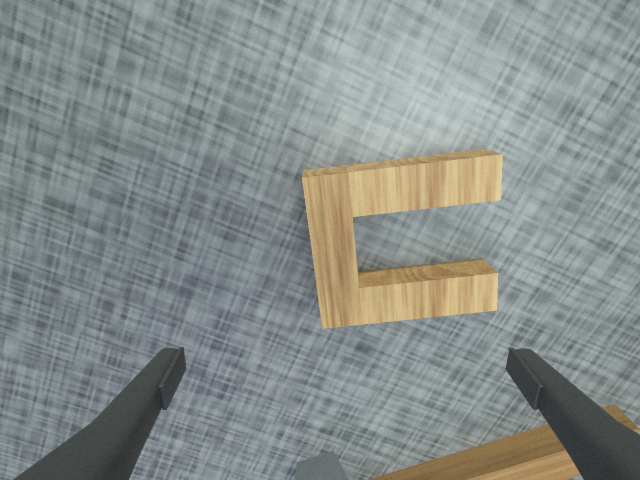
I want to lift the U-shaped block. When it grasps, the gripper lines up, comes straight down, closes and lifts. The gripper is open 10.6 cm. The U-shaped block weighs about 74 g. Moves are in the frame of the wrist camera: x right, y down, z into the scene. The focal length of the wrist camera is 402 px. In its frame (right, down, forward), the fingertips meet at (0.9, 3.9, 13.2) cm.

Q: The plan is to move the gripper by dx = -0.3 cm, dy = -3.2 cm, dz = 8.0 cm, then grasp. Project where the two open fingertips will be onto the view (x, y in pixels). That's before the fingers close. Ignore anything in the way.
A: (231, 253) and (431, 253)

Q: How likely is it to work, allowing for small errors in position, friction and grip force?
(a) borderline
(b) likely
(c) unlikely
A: c

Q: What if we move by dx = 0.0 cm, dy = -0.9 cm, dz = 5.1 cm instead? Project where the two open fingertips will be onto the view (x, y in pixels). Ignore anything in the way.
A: (222, 304) and (455, 305)
